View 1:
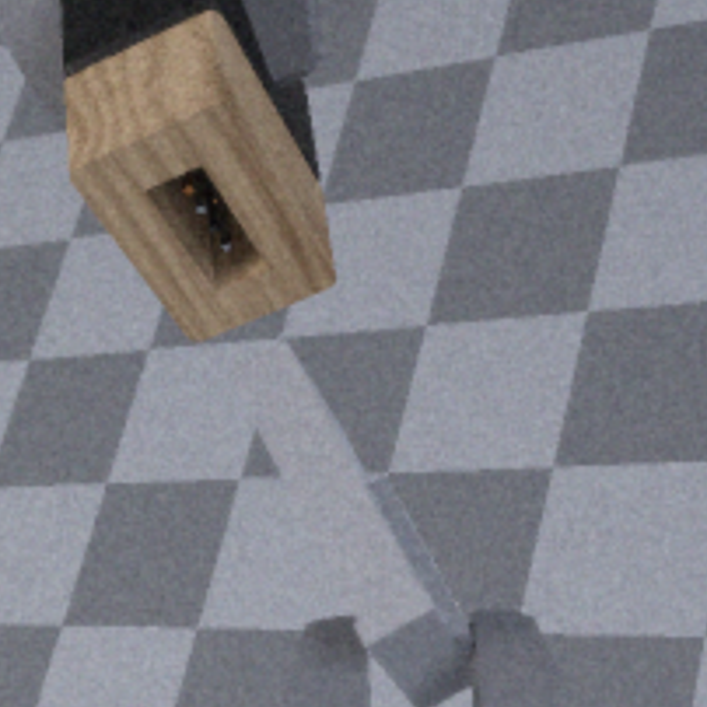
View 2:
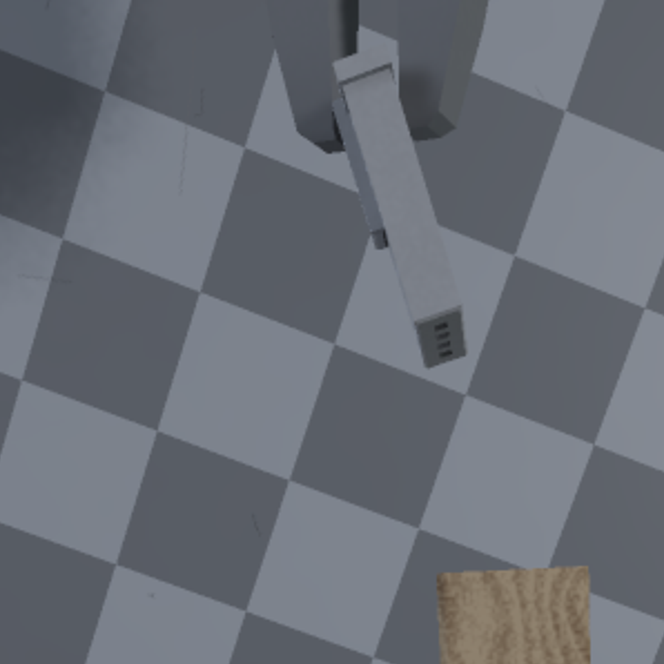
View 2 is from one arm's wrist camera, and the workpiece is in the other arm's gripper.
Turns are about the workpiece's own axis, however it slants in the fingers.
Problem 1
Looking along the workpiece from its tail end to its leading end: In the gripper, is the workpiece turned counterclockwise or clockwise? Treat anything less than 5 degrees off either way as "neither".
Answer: Counterclockwise

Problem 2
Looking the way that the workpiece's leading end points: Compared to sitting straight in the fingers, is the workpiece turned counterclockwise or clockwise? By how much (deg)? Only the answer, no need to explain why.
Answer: Counterclockwise, 19 degrees

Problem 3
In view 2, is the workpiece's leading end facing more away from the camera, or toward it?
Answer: Toward

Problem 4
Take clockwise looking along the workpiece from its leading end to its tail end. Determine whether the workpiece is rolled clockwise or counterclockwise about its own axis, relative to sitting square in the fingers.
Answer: Clockwise
